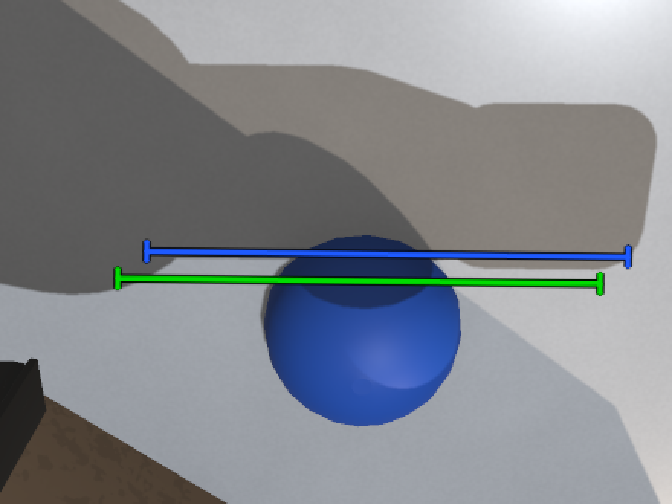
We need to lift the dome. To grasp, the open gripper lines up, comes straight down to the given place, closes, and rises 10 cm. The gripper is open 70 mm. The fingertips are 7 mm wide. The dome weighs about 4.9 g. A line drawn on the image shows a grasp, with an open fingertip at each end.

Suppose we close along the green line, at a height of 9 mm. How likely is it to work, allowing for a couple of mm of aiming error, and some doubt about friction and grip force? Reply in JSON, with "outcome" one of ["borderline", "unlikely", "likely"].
{"outcome": "unlikely"}
